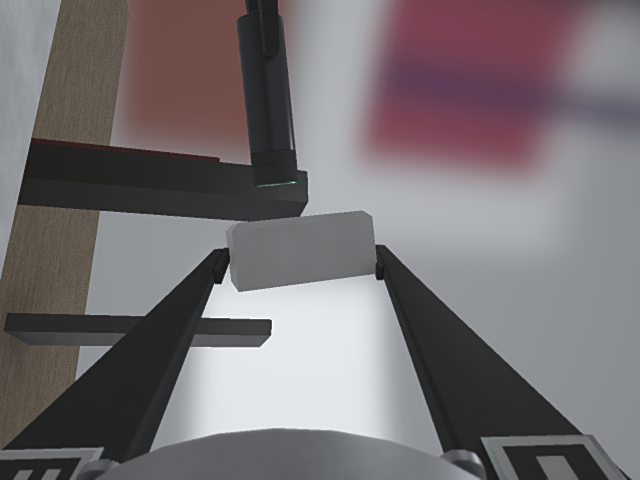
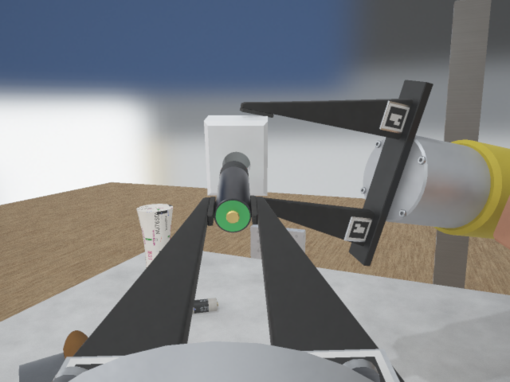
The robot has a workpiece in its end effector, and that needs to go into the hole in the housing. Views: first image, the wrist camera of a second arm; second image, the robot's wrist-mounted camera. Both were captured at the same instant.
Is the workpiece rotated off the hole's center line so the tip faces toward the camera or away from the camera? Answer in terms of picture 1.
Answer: Away

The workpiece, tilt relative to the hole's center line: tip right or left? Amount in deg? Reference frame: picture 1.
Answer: 0°

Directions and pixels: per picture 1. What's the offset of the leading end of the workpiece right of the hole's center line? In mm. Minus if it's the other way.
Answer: -1

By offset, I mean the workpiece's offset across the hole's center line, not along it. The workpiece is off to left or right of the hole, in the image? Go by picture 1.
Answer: Left
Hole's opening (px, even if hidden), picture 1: (284, 218)
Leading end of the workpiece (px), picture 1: (276, 184)
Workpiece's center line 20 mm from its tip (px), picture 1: (269, 120)
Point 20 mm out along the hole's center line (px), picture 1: (277, 155)
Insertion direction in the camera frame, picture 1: [0.10, 0.99, 0.03]
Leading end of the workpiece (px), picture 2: (234, 174)
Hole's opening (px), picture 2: (236, 165)
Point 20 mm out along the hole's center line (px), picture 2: (233, 177)
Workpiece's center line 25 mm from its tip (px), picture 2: (233, 192)
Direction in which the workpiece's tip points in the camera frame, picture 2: [-0.02, -0.36, 0.93]
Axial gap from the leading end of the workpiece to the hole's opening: 11 mm
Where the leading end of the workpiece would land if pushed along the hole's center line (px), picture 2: (235, 167)
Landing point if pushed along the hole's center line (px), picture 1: (280, 219)
